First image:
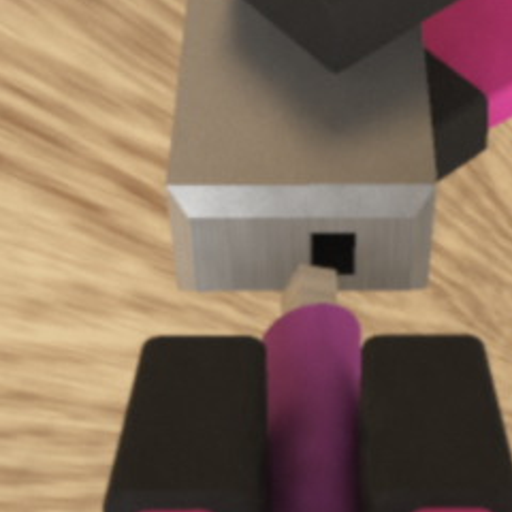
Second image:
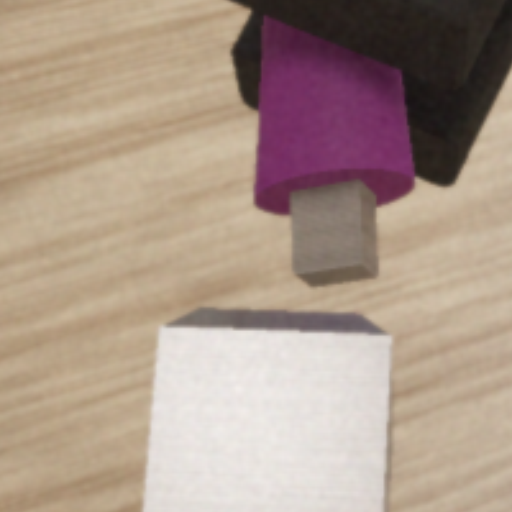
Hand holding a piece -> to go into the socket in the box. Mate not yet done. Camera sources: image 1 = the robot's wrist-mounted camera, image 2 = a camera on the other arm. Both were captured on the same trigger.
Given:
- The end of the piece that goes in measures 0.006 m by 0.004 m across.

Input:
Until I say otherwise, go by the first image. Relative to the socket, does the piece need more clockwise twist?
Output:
No.
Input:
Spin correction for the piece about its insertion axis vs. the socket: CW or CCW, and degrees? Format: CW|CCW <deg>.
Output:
CCW 18
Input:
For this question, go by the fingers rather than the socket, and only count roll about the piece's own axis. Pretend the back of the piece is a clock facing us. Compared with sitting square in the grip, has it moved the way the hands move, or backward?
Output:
It has moved the way the hands move, 18°.
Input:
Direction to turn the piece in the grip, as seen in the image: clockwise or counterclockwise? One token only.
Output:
counterclockwise
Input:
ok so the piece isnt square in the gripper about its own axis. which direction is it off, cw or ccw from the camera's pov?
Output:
cw
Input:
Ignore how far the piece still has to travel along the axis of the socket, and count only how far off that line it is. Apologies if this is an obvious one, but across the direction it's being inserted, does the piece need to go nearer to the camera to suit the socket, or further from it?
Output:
further
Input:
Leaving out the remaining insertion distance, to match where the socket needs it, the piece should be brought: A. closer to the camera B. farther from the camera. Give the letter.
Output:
B
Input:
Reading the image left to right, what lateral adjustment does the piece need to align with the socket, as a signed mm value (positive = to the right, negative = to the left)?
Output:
+2.6 mm
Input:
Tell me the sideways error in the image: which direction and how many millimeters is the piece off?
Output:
Left, 2.6 mm
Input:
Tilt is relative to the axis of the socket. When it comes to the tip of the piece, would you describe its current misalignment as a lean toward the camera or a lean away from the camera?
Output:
Toward
